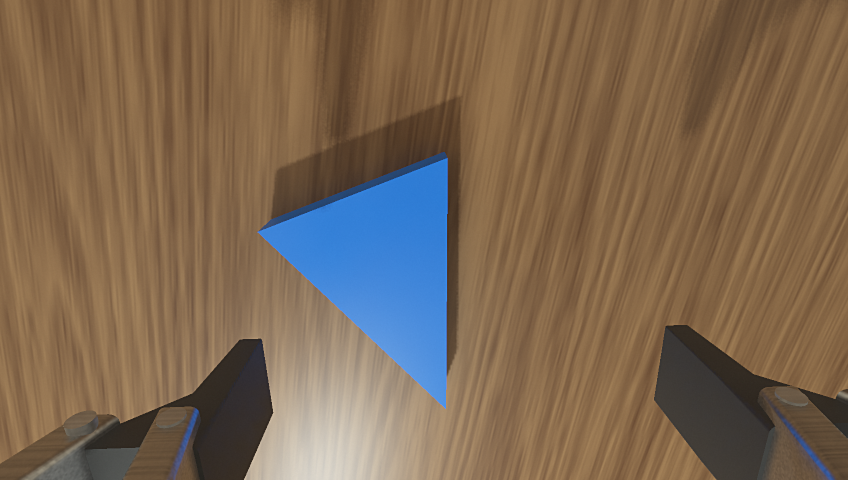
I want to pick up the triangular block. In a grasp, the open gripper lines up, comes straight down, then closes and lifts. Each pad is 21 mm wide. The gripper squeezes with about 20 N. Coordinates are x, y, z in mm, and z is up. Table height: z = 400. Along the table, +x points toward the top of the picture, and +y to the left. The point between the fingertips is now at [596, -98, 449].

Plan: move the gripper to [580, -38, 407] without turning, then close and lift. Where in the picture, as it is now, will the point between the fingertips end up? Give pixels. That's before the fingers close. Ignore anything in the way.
[269, 341]

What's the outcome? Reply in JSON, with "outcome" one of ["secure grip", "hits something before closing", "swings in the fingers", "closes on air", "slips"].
{"outcome": "hits something before closing"}
